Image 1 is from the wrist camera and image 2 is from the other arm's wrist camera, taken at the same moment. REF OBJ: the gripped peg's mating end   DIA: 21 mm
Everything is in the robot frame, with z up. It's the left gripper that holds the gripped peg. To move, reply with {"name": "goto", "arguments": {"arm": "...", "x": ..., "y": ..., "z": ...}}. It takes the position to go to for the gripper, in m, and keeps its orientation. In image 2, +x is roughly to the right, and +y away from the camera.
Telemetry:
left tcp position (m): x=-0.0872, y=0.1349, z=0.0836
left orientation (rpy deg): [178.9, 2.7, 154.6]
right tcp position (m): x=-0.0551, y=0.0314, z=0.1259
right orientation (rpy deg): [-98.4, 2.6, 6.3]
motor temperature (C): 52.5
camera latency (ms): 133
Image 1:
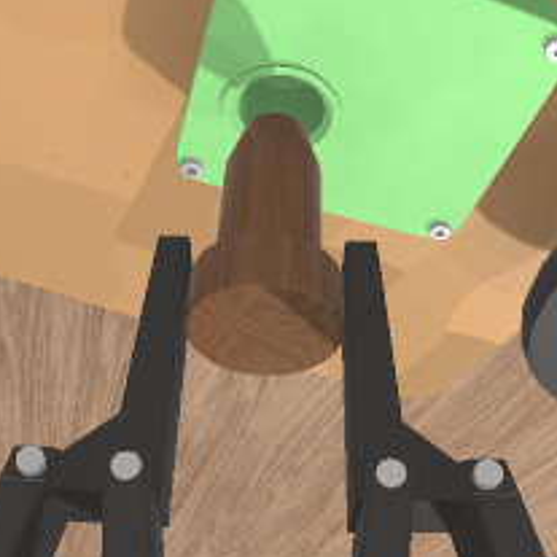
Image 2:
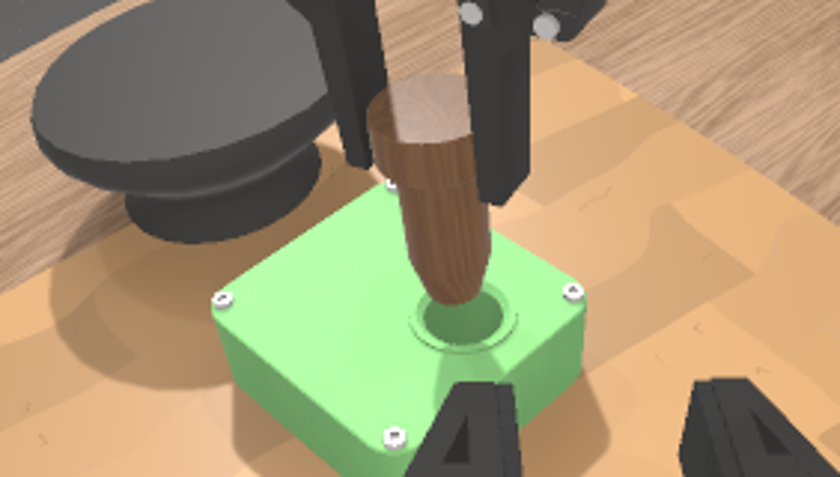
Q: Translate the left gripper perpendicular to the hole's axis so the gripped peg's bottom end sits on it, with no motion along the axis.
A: {"name": "goto", "arguments": {"arm": "left", "x": -0.0858, "y": 0.1392, "z": 0.0836}}
